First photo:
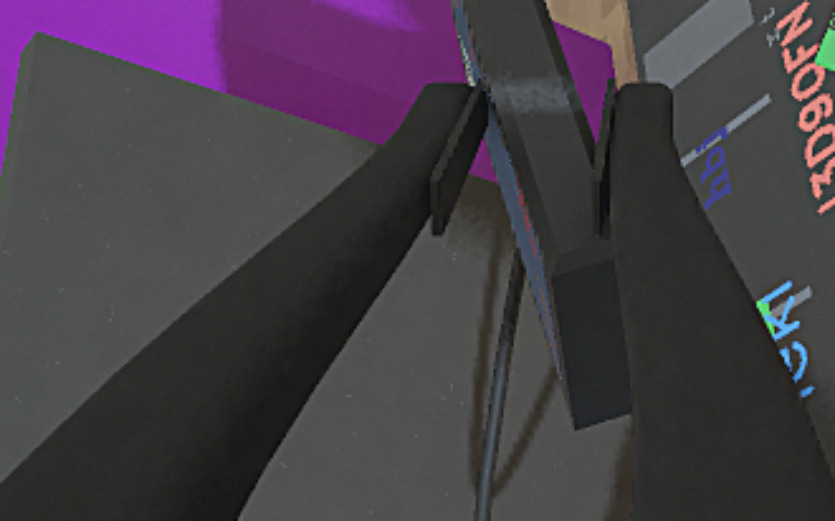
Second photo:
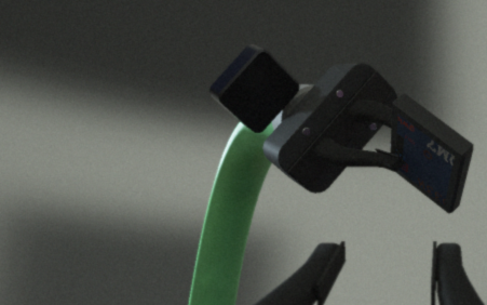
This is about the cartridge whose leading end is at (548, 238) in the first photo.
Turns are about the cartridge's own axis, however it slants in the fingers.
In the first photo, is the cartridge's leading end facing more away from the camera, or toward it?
away
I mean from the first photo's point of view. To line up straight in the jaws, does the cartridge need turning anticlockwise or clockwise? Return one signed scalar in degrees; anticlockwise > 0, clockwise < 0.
-18.5
